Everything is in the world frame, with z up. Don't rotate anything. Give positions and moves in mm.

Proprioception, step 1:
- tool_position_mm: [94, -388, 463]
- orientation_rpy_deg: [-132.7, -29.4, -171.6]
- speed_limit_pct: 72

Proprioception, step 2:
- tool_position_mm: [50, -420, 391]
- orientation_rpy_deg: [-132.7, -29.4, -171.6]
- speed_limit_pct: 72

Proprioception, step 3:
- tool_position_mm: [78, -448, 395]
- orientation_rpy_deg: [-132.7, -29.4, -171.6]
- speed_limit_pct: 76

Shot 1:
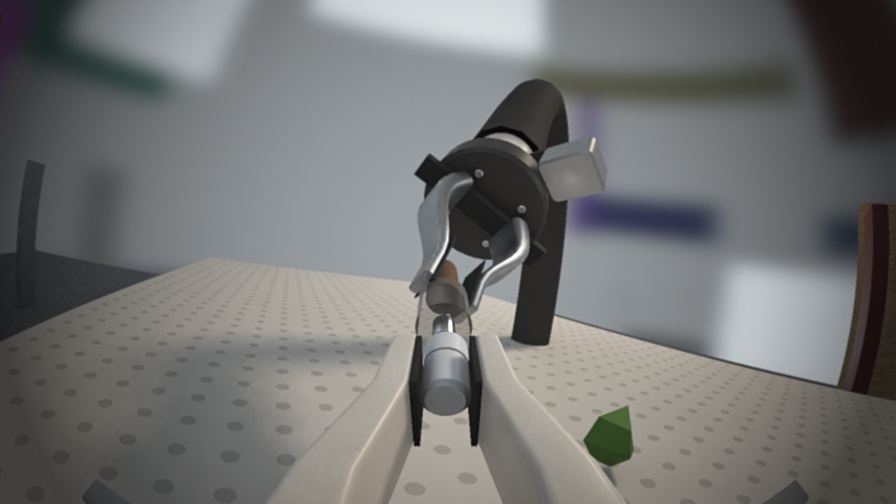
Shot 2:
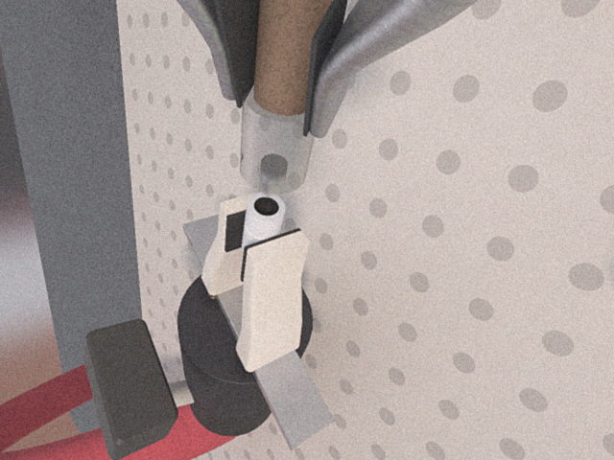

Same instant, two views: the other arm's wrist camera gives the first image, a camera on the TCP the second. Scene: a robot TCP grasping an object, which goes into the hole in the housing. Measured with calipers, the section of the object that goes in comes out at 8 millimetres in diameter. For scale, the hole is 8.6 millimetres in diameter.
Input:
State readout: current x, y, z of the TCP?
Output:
[78, -448, 395]
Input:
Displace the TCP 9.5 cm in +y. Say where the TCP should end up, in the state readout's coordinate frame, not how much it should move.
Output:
[78, -353, 395]
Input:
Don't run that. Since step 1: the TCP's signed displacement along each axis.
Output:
[-16, -60, -68]
